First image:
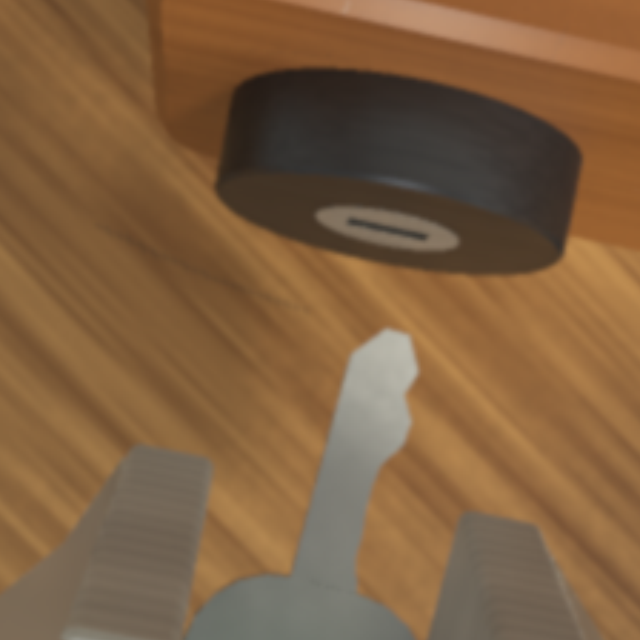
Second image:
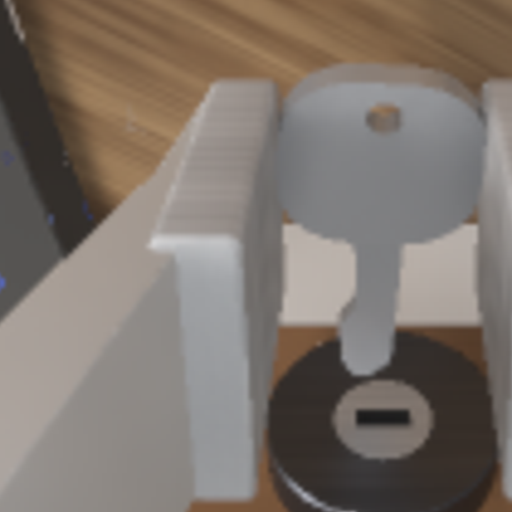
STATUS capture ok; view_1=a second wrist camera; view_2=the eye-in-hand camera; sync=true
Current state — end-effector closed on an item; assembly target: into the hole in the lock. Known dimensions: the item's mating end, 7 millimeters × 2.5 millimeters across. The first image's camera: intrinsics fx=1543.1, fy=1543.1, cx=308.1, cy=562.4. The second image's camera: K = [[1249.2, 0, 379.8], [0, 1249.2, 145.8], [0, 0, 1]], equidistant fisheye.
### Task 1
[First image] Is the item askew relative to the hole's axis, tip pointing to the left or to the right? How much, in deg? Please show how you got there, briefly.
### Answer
Tip at [396, 333]
20 mm back along its center line: [337, 546]
If it were straight, that would be at [353, 550]
The difference has a component of 16.3 px to the left
At about 11.03 px/mm, that's 16.3 / 11.03 = 1.5 mm
Its tail end leans asin(1.5 / 20) = 4° that way, so its tip points to the right
Answer: 4° right
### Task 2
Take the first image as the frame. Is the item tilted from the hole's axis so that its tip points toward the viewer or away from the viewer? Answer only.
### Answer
Toward
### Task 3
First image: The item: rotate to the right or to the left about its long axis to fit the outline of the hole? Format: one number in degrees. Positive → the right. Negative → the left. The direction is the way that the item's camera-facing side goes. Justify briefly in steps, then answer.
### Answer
Across its tip, its midline runs from [385, 329] to [407, 336]
Matched to the hole, that would run from [385, 329] to [407, 336]
So it's rolled about 0°
Answer: 0
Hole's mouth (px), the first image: [387, 228]
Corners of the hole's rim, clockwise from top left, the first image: [348, 216], [429, 234], [425, 240], [345, 223]
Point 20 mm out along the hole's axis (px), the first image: [343, 449]
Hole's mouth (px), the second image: [383, 419]
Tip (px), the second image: [361, 368]
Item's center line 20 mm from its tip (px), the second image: [371, 256]
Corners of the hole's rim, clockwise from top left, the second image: [355, 410], [410, 410], [411, 427], [355, 427]
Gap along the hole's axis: 8.6 mm
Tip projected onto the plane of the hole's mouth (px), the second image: [362, 407]
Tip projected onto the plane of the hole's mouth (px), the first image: [414, 240]
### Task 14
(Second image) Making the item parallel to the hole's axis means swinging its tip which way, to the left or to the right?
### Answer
Right
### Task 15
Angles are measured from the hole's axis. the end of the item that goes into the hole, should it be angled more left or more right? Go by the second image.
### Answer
right
